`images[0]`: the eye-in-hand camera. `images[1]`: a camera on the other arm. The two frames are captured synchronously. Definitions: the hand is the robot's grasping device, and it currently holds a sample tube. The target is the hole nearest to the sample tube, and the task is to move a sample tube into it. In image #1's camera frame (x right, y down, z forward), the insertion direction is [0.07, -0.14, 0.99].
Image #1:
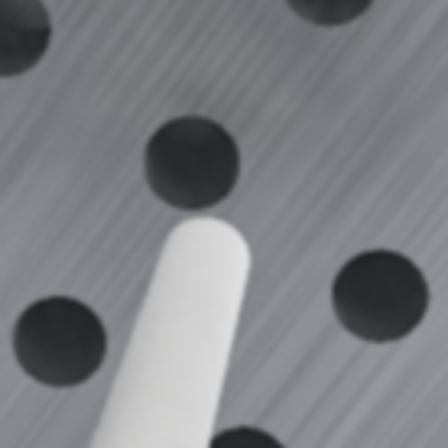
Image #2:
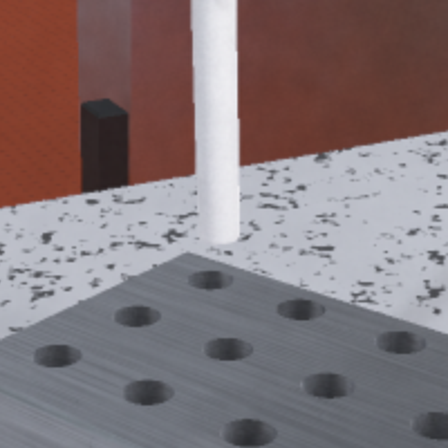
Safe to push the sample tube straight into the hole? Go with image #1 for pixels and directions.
Not yet. Swing the sample tube's tail end 5° right and 4° closer to the camera, pivoting on its tip. Move the sample tube 2 mm left and 3 mm closer to the camera. Then guide it straight in.
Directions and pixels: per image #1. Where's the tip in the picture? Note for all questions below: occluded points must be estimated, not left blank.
[206, 255]
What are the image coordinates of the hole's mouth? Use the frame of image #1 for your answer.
[191, 163]
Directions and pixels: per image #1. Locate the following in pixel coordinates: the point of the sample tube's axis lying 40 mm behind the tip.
[154, 431]
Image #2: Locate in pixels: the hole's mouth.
[227, 349]
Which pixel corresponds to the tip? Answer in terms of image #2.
[219, 239]
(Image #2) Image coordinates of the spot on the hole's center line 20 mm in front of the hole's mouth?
[230, 268]
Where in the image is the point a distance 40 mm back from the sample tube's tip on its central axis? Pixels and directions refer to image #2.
[214, 49]
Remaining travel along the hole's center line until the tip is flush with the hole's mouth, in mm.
28 mm
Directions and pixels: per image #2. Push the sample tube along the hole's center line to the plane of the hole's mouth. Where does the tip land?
[215, 352]
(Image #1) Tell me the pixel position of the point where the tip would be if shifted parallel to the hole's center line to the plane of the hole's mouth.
[209, 185]
